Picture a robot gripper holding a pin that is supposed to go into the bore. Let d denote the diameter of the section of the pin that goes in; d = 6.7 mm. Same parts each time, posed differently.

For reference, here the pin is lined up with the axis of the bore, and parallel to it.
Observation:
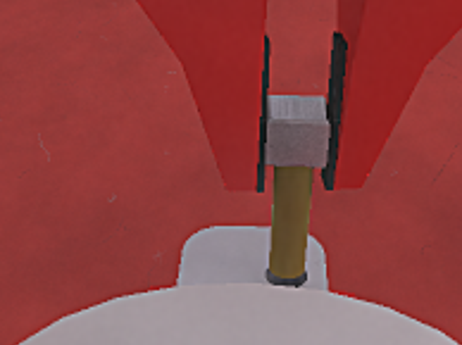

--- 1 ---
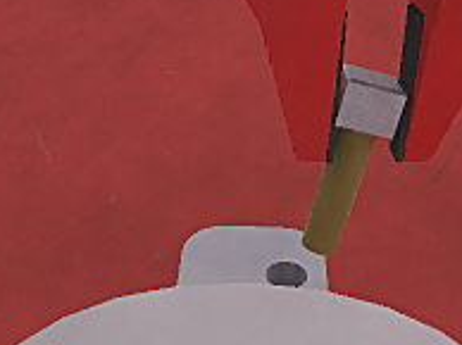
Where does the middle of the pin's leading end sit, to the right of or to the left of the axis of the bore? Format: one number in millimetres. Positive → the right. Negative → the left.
5.5

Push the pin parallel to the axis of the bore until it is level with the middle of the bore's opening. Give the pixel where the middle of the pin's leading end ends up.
(315, 275)

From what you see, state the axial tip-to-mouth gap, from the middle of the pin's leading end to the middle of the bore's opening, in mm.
7.0

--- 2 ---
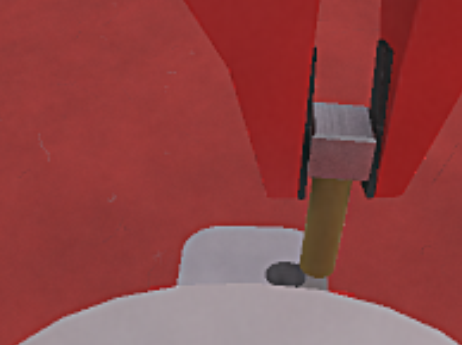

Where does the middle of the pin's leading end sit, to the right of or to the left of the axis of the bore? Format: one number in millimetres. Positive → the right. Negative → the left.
5.5

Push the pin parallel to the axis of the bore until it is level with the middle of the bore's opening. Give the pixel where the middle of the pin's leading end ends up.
(316, 273)

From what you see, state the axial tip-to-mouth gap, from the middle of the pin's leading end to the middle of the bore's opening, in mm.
2.0

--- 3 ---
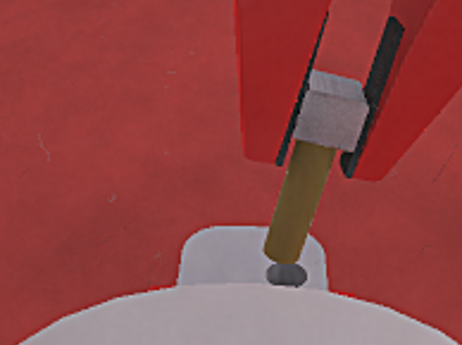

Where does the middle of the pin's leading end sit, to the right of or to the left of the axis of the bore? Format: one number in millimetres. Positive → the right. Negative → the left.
-1.2

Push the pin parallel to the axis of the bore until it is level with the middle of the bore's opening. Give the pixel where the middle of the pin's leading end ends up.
(279, 286)

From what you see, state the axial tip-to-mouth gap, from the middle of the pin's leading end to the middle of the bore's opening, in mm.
7.9

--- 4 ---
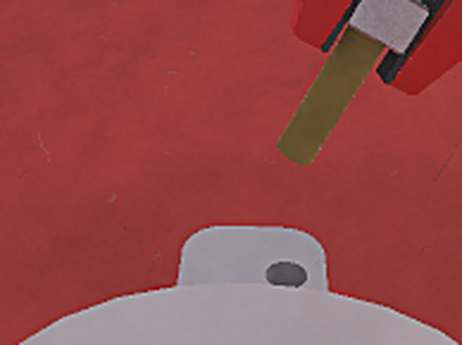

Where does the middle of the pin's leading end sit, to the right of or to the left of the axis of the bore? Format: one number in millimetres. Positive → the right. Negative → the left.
-0.2

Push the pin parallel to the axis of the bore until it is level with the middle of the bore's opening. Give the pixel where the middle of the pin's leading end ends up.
(285, 270)

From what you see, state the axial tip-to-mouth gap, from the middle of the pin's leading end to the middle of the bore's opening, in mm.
25.2

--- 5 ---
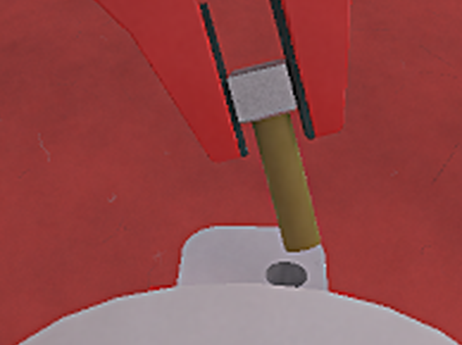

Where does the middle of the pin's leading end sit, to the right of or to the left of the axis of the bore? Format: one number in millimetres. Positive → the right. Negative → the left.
2.5

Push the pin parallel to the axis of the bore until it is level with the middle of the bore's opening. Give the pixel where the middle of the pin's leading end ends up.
(299, 279)

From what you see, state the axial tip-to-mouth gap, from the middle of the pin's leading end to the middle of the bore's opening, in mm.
7.9

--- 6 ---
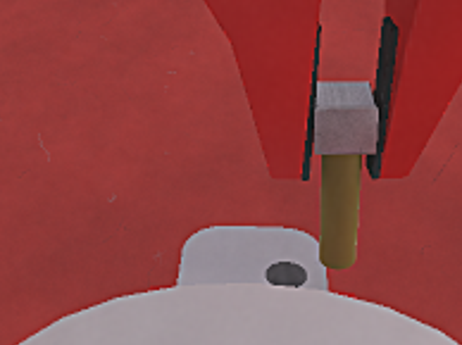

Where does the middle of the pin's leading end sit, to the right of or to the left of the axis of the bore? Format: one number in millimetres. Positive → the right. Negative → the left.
9.0

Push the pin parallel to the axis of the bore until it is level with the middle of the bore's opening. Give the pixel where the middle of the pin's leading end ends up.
(334, 280)

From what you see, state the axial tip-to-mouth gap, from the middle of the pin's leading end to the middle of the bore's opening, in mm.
5.2

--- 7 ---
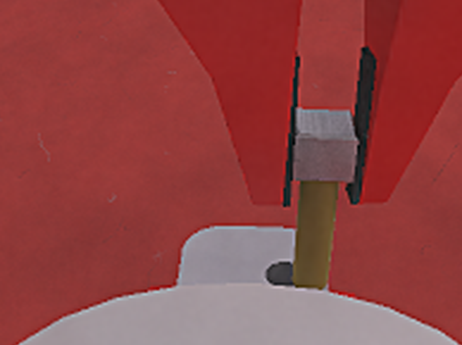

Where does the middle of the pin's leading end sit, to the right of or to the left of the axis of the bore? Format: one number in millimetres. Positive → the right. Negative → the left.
4.5

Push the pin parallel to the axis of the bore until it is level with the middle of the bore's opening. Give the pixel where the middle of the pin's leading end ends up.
(309, 280)

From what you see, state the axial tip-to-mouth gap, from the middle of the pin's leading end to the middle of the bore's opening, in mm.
0.2
